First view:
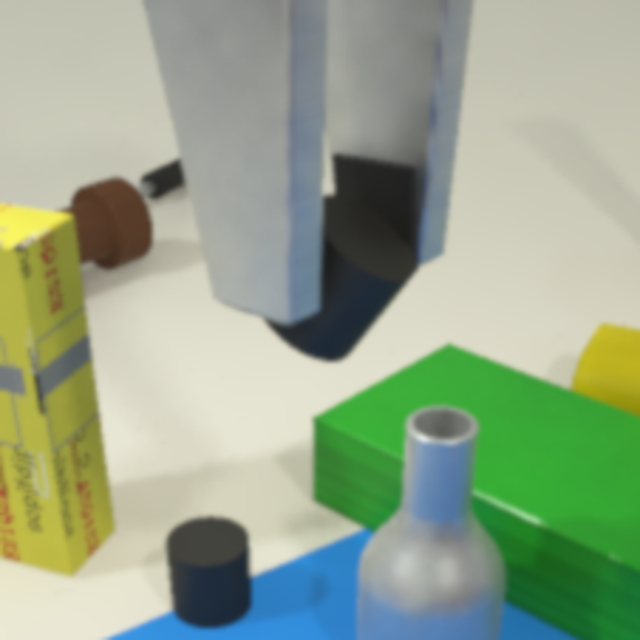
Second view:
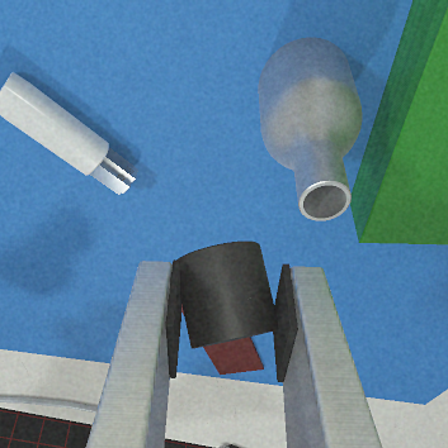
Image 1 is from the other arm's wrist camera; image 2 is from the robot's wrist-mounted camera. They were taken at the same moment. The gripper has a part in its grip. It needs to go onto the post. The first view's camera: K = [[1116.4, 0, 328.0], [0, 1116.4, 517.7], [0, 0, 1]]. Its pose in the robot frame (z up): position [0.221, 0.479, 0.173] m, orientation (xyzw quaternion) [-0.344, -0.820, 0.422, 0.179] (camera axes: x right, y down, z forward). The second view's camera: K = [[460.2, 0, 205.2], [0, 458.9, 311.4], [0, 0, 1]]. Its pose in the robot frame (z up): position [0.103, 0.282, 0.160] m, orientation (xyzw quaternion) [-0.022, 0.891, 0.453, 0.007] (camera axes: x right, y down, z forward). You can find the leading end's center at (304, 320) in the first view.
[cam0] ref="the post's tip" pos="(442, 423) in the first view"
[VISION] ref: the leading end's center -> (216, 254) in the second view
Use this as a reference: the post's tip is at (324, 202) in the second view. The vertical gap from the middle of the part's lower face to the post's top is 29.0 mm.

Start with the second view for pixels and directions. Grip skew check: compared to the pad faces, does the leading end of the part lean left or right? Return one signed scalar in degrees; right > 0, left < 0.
-14.4
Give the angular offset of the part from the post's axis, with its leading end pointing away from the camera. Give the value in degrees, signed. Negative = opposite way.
-32.6
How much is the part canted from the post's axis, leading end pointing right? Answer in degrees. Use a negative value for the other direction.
-8.3
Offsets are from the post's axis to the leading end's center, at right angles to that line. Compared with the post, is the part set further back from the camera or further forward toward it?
Further forward
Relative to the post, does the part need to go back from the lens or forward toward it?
Back from the lens, 14.4 mm.
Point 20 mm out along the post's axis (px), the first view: (449, 329)
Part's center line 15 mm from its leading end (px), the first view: (352, 255)
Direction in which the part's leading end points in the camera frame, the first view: [-0.53, 0.59, 0.61]
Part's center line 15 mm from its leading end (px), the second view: (231, 321)
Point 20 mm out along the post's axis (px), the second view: (334, 256)
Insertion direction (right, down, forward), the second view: [0.03, -0.81, 0.59]
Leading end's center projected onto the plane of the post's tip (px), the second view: (218, 171)
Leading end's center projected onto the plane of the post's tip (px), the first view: (305, 465)
